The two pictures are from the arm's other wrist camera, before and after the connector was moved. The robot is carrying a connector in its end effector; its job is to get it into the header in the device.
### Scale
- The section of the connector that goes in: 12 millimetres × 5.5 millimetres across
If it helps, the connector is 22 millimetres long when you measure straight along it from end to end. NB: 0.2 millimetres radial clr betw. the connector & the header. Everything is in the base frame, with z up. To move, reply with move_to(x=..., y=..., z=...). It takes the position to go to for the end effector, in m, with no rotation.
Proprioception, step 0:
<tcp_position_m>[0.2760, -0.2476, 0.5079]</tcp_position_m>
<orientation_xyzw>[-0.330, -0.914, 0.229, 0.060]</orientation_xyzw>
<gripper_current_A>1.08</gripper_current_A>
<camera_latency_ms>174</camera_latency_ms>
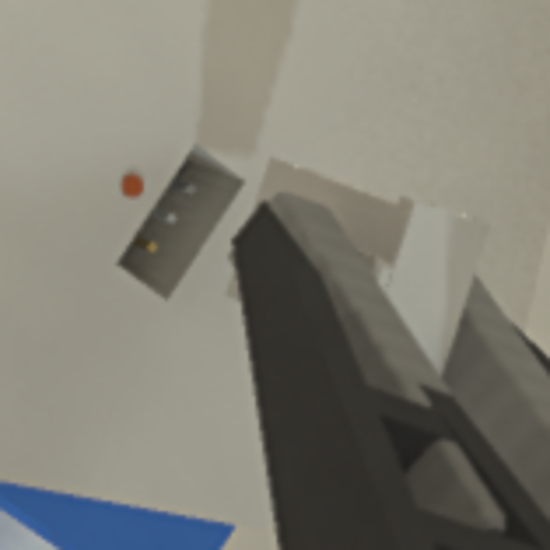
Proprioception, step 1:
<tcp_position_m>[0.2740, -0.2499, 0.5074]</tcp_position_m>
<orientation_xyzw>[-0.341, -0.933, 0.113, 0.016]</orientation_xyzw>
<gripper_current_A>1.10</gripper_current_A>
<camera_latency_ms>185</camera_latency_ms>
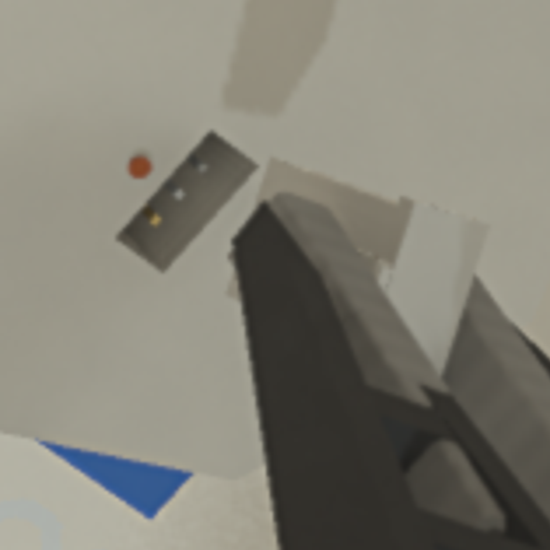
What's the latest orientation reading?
[-0.341, -0.933, 0.113, 0.016]

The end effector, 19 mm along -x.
move_to(x=0.2550, y=-0.2499, z=0.5074)
